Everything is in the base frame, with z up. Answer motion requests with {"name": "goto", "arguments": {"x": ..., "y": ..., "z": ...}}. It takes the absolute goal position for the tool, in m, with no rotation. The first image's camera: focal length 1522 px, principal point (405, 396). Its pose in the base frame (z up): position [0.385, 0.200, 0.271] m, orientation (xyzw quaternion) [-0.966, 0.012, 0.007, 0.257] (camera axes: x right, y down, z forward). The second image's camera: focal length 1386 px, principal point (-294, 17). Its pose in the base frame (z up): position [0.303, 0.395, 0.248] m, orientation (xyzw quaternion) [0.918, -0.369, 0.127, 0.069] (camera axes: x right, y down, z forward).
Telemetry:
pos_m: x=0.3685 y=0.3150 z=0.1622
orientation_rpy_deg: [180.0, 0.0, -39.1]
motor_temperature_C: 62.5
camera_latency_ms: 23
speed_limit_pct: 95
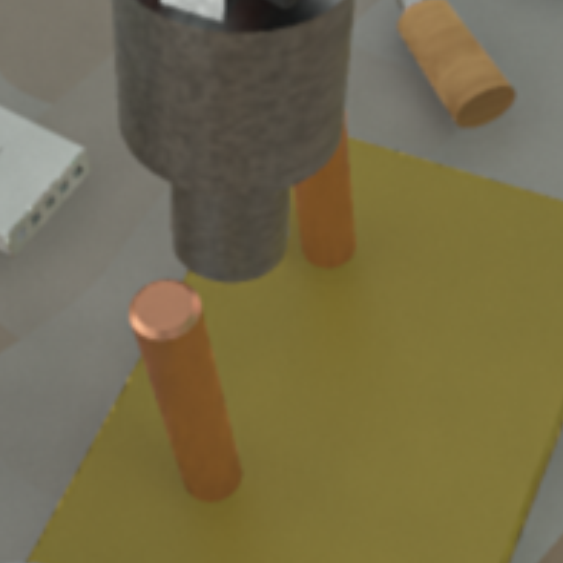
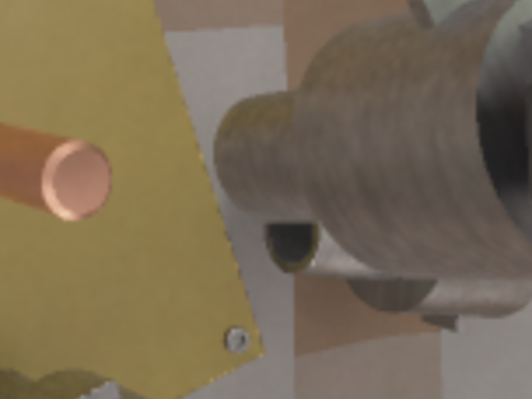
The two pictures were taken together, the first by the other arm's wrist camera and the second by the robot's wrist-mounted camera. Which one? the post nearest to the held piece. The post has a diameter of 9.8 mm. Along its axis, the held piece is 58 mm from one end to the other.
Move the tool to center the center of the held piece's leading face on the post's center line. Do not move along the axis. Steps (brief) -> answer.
Now at x=0.3685 y=0.3150 z=0.1622
Move by x=-0.0114 y=0.0039 z=0.0000
x: 0.3685 - 0.0114 = 0.3571
y: 0.3150 + 0.0039 = 0.3189
z: 0.1622 + 0.0000 = 0.1622
=> {"name": "goto", "arguments": {"x": 0.3571, "y": 0.3189, "z": 0.1622}}
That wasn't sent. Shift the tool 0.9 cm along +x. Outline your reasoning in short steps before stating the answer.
Now at x=0.3685 y=0.3150 z=0.1622
Move by x=0.0090 y=0.0000 z=0.0000
x: 0.3685 + 0.0090 = 0.3775
y: 0.3150 + 0.0000 = 0.3150
z: 0.1622 + 0.0000 = 0.1622
=> {"name": "goto", "arguments": {"x": 0.3775, "y": 0.3150, "z": 0.1622}}
